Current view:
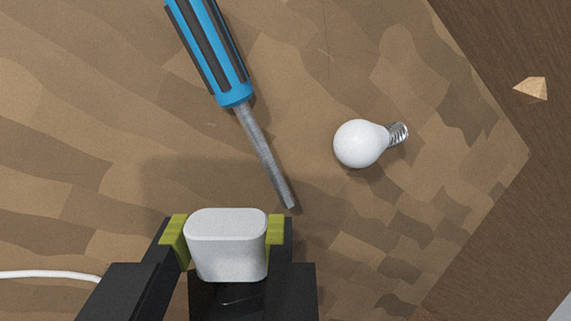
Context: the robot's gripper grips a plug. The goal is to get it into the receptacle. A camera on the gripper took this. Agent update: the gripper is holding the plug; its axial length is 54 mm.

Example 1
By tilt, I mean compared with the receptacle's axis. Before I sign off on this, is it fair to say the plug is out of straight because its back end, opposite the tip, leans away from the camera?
No
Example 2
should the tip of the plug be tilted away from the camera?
no
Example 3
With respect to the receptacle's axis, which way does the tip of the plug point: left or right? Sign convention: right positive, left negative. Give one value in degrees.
3.4
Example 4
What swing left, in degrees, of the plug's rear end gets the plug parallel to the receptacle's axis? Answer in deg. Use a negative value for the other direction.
-3.4
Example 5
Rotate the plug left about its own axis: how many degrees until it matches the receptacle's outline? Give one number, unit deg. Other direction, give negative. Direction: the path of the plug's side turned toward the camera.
-22.0
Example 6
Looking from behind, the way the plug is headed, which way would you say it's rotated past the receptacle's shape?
Clockwise.
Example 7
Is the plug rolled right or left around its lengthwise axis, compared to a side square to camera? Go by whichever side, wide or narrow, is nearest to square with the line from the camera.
Left
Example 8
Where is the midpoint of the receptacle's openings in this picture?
(245, 279)
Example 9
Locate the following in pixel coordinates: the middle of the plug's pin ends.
(238, 281)
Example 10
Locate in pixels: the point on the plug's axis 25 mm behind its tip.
(233, 256)
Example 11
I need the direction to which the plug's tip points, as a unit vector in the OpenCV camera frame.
[0.00, 0.82, 0.57]
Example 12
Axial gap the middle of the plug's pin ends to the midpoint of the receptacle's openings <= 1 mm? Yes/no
Yes
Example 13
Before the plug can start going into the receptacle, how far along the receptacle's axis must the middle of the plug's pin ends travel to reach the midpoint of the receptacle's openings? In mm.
0.6 mm
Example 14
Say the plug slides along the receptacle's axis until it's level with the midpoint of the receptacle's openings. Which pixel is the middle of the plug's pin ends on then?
(238, 282)
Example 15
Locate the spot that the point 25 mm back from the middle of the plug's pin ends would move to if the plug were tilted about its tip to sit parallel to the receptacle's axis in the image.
(235, 249)
